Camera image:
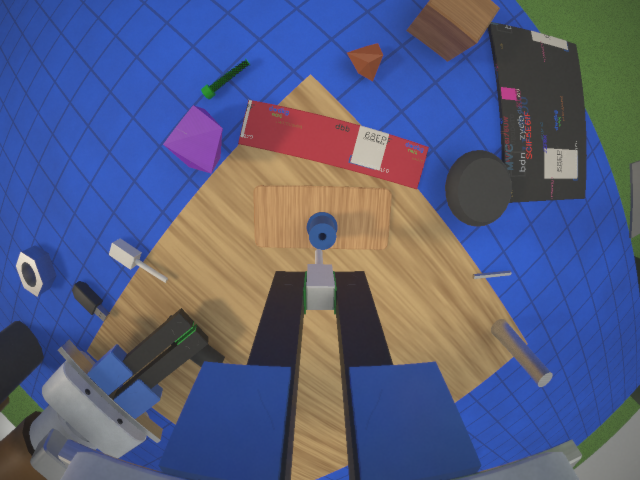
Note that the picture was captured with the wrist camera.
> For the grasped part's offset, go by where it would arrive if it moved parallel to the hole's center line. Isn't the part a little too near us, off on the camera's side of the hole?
No

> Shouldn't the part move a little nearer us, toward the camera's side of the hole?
Yes

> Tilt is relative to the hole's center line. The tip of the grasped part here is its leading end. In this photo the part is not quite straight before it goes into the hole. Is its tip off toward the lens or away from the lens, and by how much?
Toward the lens, 3°

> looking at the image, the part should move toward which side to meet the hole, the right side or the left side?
the right side

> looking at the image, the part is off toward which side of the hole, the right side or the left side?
the left side
